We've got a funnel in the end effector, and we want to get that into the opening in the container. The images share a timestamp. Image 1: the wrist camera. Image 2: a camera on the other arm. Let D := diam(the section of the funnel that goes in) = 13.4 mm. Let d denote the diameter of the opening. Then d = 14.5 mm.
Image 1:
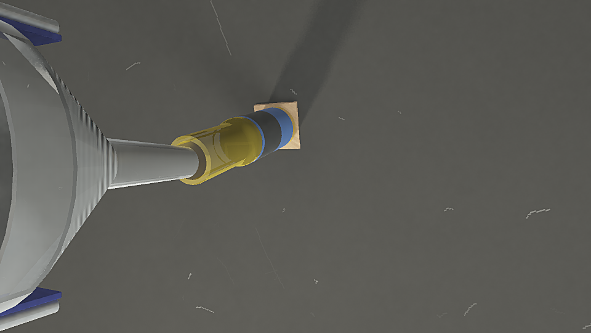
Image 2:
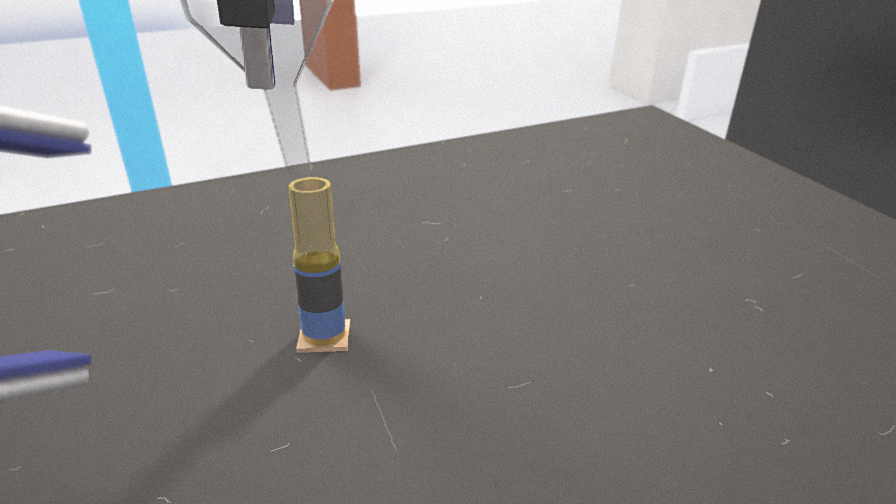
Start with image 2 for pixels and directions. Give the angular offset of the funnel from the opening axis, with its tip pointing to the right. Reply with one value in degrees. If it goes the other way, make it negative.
6

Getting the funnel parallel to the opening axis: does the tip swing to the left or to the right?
left

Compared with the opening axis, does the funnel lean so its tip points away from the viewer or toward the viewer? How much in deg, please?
away, 12°

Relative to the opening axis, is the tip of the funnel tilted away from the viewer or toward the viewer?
away
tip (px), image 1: x=184, y=162
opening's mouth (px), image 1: x=189, y=160
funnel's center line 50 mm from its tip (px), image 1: x=62, y=164
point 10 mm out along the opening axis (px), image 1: x=172, y=167
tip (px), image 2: x=299, y=169
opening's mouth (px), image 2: x=309, y=184
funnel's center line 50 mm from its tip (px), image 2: x=274, y=61
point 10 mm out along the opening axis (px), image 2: x=307, y=163
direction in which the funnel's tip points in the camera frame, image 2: [0.04, 0.76, 0.65]
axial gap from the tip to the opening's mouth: 7.5 mm
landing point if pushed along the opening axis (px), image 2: x=300, y=185
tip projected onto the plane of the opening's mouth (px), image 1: x=197, y=157
